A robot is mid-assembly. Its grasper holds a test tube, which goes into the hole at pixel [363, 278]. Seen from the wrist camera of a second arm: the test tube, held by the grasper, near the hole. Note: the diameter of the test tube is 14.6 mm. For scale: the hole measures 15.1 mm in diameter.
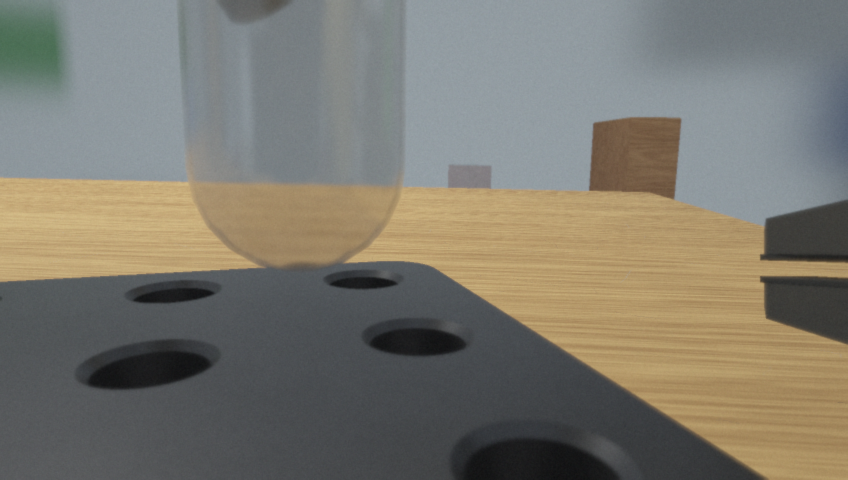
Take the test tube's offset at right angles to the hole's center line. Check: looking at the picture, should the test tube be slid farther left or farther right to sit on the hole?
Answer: Farther right
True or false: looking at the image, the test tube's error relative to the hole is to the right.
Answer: False
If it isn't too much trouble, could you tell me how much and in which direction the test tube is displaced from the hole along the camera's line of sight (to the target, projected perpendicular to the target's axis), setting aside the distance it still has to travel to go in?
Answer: 81.8 mm toward the camera
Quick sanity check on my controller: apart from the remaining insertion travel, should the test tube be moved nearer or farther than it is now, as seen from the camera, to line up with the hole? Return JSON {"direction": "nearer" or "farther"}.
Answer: {"direction": "farther"}
